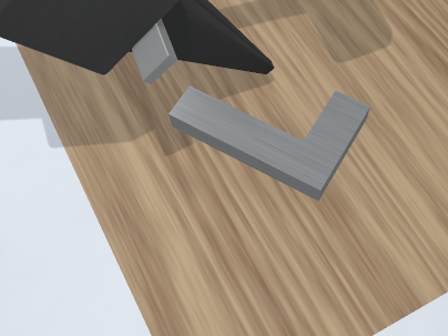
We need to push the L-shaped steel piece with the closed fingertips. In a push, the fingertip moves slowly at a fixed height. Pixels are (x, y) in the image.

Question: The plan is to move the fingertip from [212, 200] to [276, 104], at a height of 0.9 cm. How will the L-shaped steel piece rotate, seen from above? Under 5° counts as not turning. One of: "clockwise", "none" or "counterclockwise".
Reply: clockwise
